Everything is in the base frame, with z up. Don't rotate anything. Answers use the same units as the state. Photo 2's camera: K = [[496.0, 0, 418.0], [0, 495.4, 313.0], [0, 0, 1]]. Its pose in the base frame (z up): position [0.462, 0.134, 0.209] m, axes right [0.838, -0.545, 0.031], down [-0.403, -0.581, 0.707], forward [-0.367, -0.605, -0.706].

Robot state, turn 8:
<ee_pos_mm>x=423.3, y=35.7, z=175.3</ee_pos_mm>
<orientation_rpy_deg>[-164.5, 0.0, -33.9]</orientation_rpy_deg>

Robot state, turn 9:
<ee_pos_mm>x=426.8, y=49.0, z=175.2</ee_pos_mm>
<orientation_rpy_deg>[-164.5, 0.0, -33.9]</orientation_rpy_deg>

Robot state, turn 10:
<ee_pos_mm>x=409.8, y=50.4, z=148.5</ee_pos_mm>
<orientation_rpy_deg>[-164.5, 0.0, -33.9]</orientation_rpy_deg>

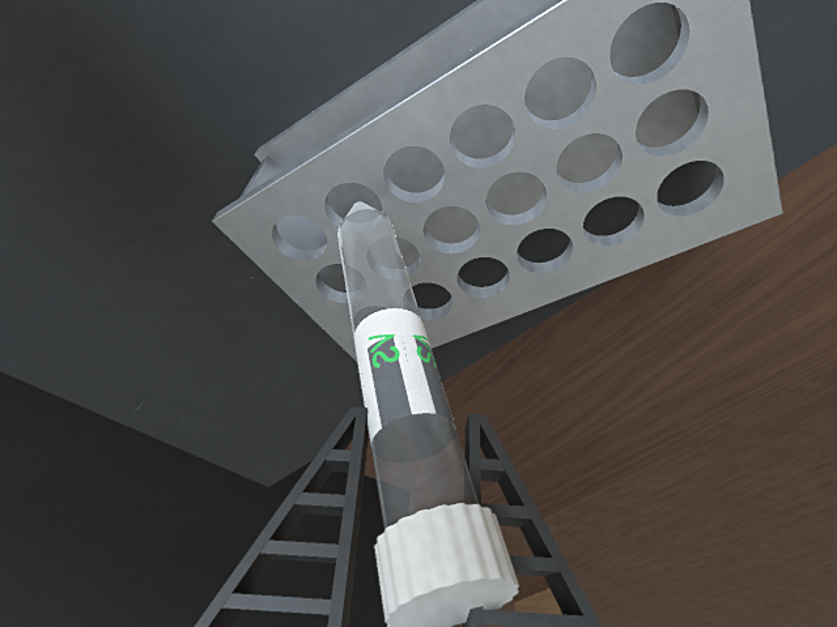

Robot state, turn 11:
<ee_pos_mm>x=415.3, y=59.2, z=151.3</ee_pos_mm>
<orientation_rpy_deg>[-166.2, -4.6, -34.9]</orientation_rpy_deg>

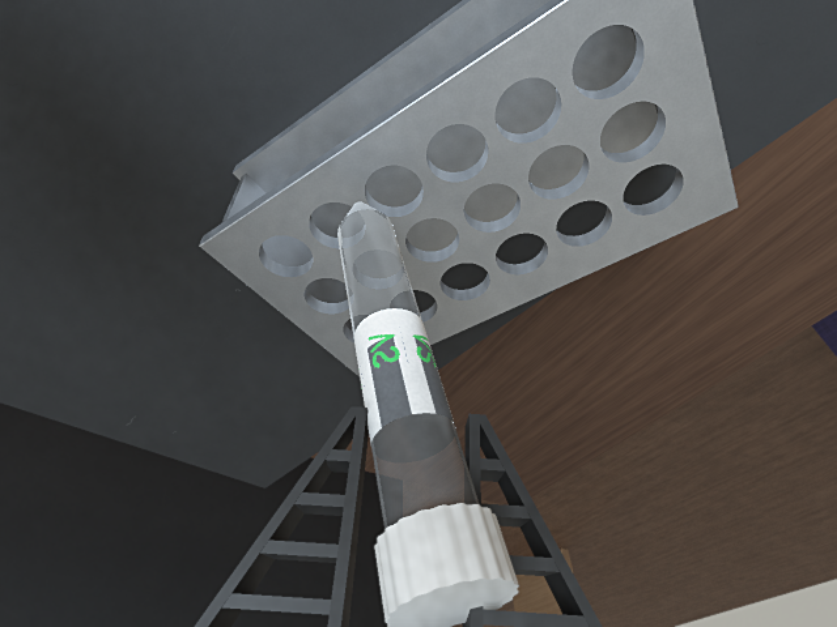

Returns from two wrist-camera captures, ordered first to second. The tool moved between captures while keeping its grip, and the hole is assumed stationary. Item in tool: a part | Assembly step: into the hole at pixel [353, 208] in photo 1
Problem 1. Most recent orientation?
[-166.2, -4.6, -34.9]
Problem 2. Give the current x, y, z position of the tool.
x=415.3, y=59.2, z=151.3
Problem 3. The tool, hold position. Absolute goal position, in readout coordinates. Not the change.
x=415.3, y=59.2, z=151.3
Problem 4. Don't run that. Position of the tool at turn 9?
x=426.8, y=49.0, z=175.2
